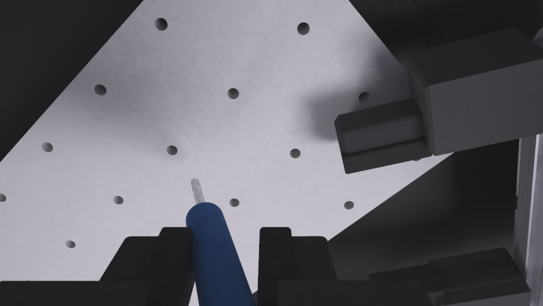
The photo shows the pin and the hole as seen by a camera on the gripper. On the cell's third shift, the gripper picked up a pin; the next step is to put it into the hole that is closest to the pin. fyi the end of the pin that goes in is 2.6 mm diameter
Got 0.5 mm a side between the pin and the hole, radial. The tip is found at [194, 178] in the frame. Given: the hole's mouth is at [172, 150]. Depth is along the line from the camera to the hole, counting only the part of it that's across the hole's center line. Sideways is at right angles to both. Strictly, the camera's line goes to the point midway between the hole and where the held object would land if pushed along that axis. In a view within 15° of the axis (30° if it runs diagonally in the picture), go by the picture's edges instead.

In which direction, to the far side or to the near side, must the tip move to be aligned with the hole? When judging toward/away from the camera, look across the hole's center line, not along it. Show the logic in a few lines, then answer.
Tip at [194, 178], hole at [172, 150]
Gap along the axis ≈ 9.5 mm
Pushed straight in, it lands at [198, 163]
Its miss has a component of 4.0 px to the far side
Scale that way ≈ 2.6 px/mm
Offset = 4.0 / 2.6 = 1.5 mm
Final answer: Near side
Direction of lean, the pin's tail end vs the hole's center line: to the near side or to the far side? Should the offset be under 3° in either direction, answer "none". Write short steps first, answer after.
Tip at [194, 178]
50 mm back along its center line: [214, 257]
If it were straight, that would be at [159, 301]
The difference has a component of 48.3 px to the near side
At about 3.54 px/mm, that's 48.3 / 3.54 = 13.6 mm
Its tail end leans asin(13.6 / 50) = 16° that way, so its tip points to the far side
Final answer: Near side
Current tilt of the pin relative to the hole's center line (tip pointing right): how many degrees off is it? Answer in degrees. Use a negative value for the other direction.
-9
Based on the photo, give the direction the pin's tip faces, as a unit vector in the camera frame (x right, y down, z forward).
[-0.25, -0.28, 0.93]
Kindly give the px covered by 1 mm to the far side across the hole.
2.6
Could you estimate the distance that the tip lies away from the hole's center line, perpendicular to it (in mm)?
9.6 mm
